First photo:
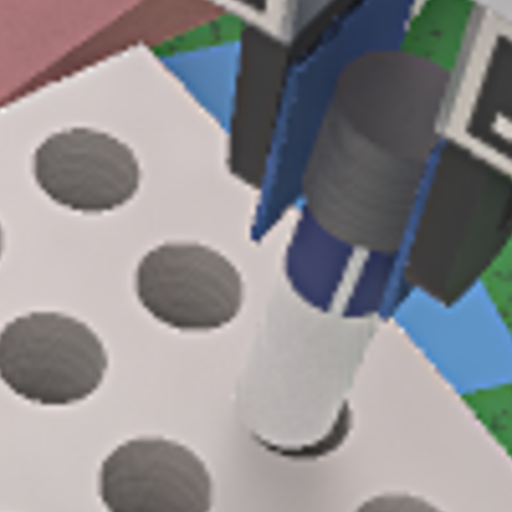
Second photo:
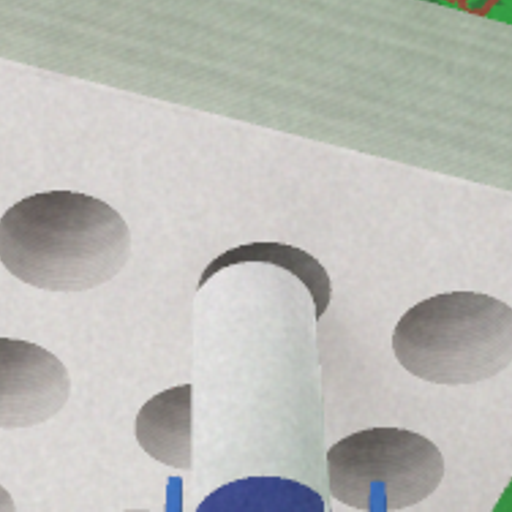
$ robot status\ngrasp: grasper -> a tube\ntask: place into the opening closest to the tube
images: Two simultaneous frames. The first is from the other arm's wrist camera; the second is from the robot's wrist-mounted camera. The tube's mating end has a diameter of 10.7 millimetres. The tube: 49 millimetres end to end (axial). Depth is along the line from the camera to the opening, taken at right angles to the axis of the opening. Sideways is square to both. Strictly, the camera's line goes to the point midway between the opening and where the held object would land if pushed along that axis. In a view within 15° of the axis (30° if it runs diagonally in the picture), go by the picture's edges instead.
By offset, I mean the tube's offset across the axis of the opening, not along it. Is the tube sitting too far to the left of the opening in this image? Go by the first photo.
Yes
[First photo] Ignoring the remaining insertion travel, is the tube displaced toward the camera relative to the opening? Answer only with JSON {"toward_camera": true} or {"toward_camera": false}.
{"toward_camera": true}
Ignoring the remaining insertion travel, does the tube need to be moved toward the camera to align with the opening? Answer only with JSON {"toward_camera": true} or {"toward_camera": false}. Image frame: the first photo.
{"toward_camera": false}
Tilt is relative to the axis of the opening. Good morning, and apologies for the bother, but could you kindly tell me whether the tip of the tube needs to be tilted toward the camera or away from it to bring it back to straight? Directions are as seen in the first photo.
Away
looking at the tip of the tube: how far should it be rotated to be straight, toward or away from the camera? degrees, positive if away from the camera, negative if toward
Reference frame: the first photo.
+2.6°
